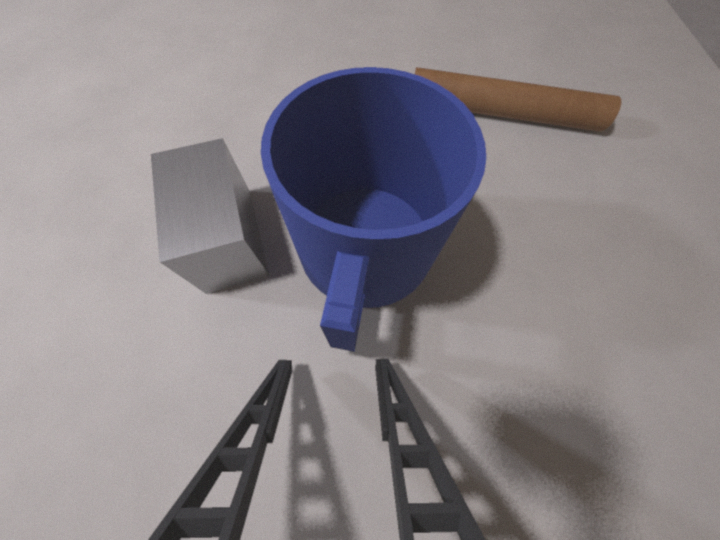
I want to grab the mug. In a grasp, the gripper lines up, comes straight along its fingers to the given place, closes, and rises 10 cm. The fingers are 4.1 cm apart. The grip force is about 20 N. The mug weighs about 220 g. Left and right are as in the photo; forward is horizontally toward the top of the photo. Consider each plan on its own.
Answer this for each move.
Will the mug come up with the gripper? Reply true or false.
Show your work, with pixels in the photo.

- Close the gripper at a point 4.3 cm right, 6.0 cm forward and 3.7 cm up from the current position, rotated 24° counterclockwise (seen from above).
Open fingertips: [386, 237] and [463, 206]
Their height above the table: 5.1 cm
Way in: a finger hits the mug at [407, 247].
Answer: false

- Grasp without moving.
Open fingertips: [292, 364] and [375, 363]
Their height above the table: 1.4 cm
Way in: clear.
Between the pads: nothing. They close 0.5 cm to the side of it.
Answer: false

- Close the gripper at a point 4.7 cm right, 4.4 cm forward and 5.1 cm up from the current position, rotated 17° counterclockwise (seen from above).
Open fingertips: [399, 249] and [493, 223]
Their height above the table: 6.5 cm
Way in: a finger hits the mug at [393, 251].
Answer: false

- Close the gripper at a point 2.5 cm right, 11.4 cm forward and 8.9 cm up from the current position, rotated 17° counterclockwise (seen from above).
Open fingertips: [343, 28] and [447, 11]
Their height above the table: 10.3 cm
Way in: clear.
Between the pads: nothing. They close 2.7 cm to the side of it.
Answer: false
